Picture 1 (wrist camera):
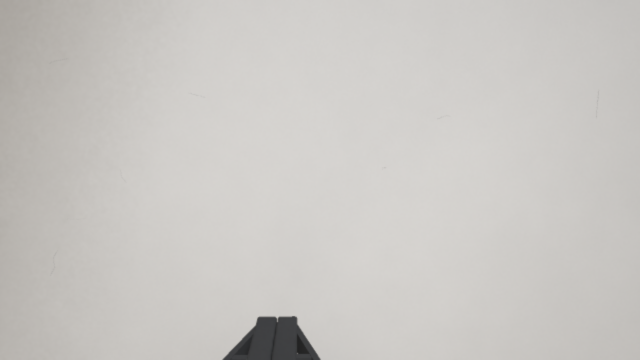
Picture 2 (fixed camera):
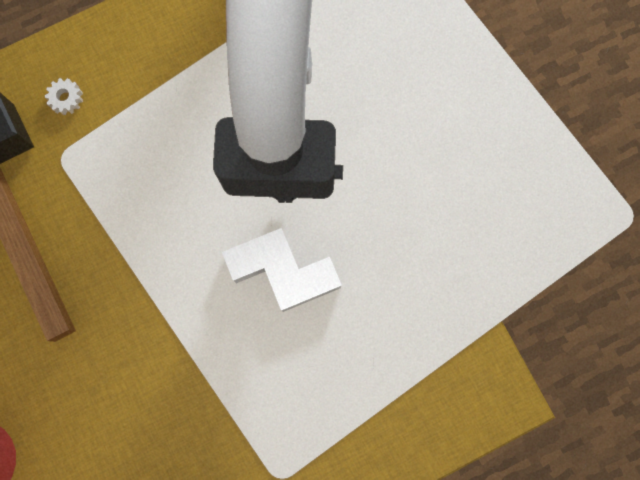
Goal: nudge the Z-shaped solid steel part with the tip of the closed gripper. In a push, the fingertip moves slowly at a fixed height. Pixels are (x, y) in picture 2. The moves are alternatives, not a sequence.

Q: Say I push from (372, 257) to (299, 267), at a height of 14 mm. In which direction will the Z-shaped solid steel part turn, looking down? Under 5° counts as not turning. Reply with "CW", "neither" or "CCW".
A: neither

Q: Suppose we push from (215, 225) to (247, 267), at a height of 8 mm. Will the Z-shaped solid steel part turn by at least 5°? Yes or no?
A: Yes

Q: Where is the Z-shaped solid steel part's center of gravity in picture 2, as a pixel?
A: (282, 270)

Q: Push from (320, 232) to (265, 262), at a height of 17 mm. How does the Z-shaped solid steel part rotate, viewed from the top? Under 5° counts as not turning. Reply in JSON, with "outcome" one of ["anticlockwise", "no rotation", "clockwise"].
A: {"outcome": "anticlockwise"}

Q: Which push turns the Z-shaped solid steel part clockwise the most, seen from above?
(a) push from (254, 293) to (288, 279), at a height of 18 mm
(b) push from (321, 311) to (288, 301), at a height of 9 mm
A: (b)

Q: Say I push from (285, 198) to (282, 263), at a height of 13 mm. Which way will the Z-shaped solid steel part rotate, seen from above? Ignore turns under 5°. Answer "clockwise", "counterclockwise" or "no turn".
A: no turn

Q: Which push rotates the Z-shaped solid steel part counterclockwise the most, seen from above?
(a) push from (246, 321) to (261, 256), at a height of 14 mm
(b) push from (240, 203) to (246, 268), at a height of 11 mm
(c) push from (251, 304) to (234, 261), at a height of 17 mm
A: (b)
